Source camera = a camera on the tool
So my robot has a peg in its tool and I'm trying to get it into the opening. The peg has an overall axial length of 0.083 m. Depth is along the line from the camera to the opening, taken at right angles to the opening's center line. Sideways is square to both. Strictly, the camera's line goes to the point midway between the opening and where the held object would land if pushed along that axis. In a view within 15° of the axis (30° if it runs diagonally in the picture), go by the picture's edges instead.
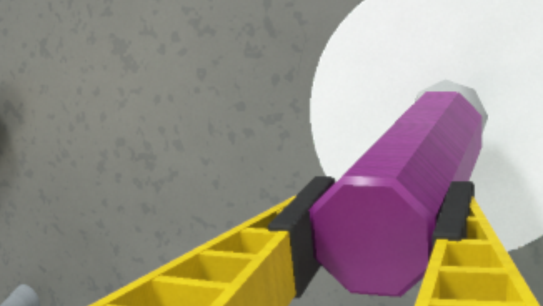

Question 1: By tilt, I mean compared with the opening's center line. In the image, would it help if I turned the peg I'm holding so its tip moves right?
No
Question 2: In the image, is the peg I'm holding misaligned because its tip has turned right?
Yes
